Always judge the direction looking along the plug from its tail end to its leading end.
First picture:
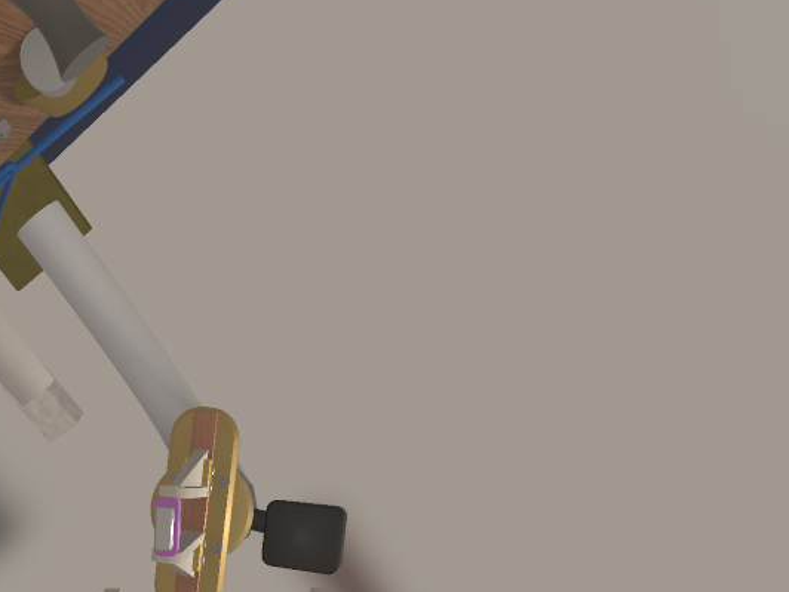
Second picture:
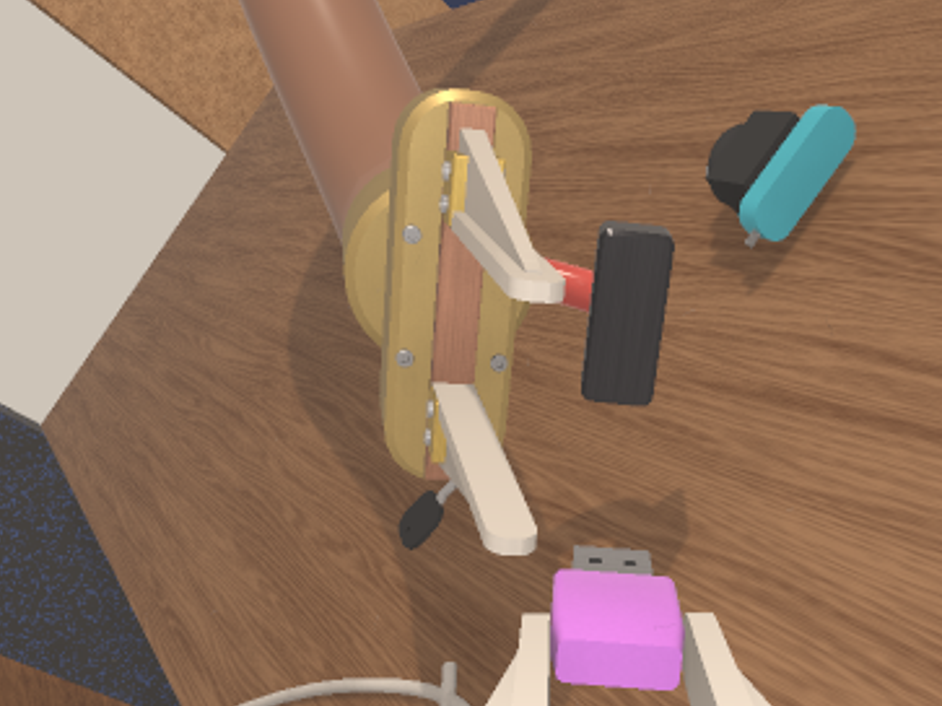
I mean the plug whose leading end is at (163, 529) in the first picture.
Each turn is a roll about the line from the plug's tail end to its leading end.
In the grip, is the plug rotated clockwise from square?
Yes
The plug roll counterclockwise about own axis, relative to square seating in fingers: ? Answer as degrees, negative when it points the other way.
-5
